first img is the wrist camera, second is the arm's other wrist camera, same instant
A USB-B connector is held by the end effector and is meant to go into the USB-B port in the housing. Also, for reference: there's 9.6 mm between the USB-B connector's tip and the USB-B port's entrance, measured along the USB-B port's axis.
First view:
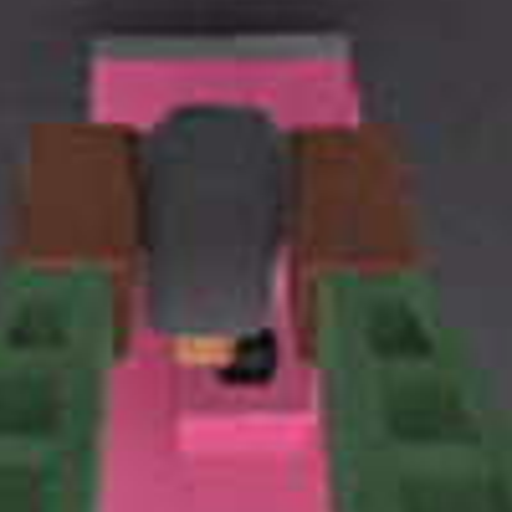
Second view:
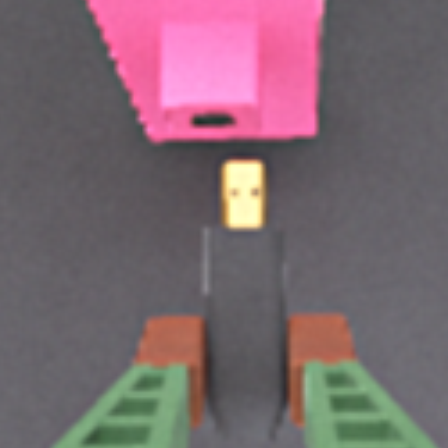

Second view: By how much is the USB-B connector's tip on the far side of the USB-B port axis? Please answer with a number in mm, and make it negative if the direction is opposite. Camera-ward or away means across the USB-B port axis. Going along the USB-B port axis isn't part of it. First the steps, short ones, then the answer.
The second view: tip at x=244, y=168, USB-B port at x=212, y=120
The first view: tip at x=202, y=336, USB-B port at x=245, y=357
Let g be the gap along the axis, d the offset away from the second view's camera, and s the offset to the right in the second view
s ≈ 5.6 mm
In the second view it looks 8.6 mm out along the axis: 0.94 g + 0.34 d - 0.01 s = 8.6
In the first view it looks 1.7 mm out along the axis: 0.35 g + 0.93 d - 0.11 s = 1.7
Solving: g = 9.6 mm, d = -1.1 mm
=> -1.1
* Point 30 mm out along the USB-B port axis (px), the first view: x=260, y=261
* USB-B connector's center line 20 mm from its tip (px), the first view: x=207, y=269
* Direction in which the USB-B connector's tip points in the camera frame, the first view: [-0.01, 0.45, 0.90]
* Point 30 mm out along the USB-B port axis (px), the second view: x=214, y=278
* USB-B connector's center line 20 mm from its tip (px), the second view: x=245, y=275
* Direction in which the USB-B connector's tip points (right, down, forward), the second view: [-0.02, -0.99, 0.13]
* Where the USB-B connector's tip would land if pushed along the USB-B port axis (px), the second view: x=243, y=117
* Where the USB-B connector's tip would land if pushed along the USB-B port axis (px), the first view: x=200, y=363
